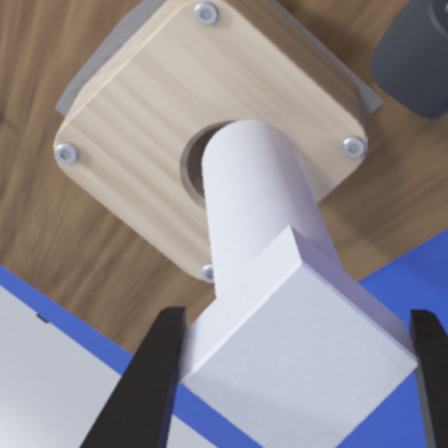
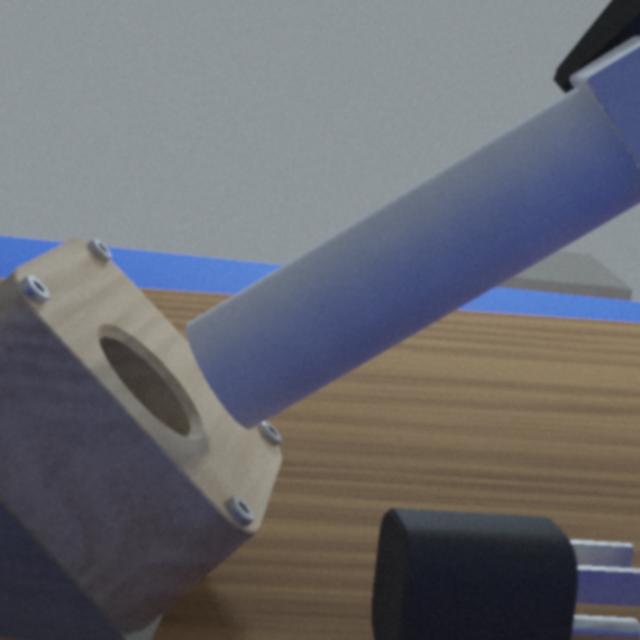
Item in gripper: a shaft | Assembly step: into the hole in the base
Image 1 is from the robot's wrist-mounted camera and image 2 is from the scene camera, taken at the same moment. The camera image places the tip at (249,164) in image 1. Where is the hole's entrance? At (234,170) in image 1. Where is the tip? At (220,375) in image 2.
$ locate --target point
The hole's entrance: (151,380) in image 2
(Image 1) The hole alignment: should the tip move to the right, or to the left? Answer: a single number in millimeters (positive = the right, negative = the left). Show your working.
Tip at (249,164), hole at (234,170)
Gap along the axis ≈ 10.1 mm
Pushed straight in, it lands at (251,146)
Its miss has a component of 14.3 px to the right
Scale that way ≈ 3.93 px/mm
Offset = 14.3 / 3.93 = 3.6 mm
So: -3.6
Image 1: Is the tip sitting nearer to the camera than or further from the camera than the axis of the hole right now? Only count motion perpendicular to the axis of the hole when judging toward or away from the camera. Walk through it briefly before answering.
Image 1: tip at (249,164), hole at (234,170)
Image 2: tip at (220,375), hole at (151,380)
Let g be the gap along the axis, d the offset away from image 1's camera, and s the offset to the right in image 1
s ≈ 3.6 mm
In image 1 it looks -1.9 mm out along the axis: 0.46 g + 0.89 d - 0.01 s = -1.9
In image 2 it looks 10.1 mm out along the axis: 0.96 g - 0.18 d - 0.23 s = 10.1
Solving: g = 10.0 mm, d = -7.3 mm
So: Nearer
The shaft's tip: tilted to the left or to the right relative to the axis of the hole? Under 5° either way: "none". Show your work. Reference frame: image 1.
Tip at (249,164)
50 mm back along its center line: (270,247)
If it were straight, that would be at (236,279)
The difference has a component of 29.4 px to the right
At about 5.11 px/mm, that's 29.4 / 5.11 = 5.8 mm
Its back end leans asin(5.8 / 50) = 7° that way, so its tip points to the left
So: Left
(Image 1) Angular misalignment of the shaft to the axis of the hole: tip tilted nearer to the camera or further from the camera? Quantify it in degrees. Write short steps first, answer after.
If it were straight, the shaft would be seen about 27° from end-on
It's seen about 19° from end-on
Its back end leans 27 - 19 = 8° nearer to the camera, so its tip points further from the camera
So: 8° further
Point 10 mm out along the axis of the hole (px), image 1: (231,188)
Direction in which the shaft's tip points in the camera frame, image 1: [-0.11, -0.23, 0.97]
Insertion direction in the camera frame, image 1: [0.02, -0.36, 0.93]
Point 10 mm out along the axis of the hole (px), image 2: (189,345)
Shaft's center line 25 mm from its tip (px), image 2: (334,307)
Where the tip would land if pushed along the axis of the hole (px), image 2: (181,410)
